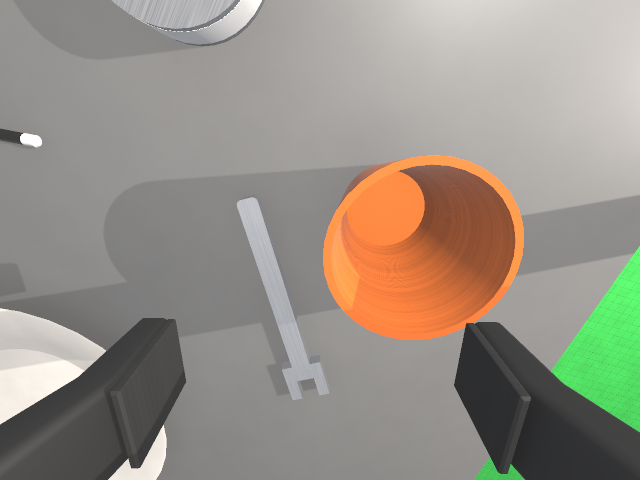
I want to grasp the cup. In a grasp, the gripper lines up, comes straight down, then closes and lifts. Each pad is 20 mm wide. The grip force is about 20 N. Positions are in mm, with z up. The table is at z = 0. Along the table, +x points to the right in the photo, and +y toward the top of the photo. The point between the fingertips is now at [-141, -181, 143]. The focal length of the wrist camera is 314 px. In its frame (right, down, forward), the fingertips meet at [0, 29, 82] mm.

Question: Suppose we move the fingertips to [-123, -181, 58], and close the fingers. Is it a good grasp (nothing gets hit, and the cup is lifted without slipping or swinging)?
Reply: Yes

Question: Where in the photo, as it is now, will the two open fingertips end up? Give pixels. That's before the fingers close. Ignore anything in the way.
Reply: [285, 239] and [425, 241]

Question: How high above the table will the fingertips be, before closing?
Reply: 58 mm

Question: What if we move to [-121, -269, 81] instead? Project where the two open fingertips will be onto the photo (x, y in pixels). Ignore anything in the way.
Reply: [291, 408] and [424, 410]

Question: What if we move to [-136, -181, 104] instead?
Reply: [238, 281] and [428, 283]

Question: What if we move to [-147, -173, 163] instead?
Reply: [95, 389] and [472, 394]

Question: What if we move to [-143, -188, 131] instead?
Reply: [196, 343] and [432, 346]
